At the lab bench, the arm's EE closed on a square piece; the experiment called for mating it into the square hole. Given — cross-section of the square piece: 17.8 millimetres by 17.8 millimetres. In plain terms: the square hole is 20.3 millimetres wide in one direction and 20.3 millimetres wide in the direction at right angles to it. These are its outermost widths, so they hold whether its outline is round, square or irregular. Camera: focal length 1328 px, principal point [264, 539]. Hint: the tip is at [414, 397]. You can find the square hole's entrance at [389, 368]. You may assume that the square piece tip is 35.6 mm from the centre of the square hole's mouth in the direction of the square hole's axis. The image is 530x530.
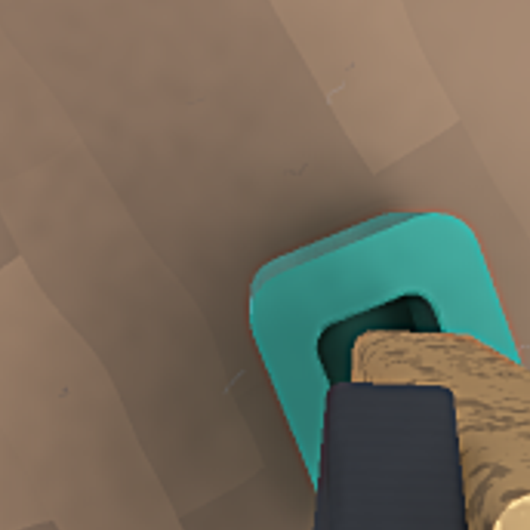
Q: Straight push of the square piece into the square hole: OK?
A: Not yet. Twist the square piece 24° counterclockwise, as seen from its back end. Then slide it straight in.
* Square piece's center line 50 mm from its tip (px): [477, 468]
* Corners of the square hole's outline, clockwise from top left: [309, 333], [425, 286], [468, 401], [354, 447]
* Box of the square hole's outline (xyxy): [309, 286, 468, 447]
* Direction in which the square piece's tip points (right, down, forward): [-0.02, -0.25, 0.97]
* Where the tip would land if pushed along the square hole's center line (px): [389, 367]
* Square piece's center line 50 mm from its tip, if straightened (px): [473, 464]
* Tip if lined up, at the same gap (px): [415, 397]
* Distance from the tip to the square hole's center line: 0.1 mm
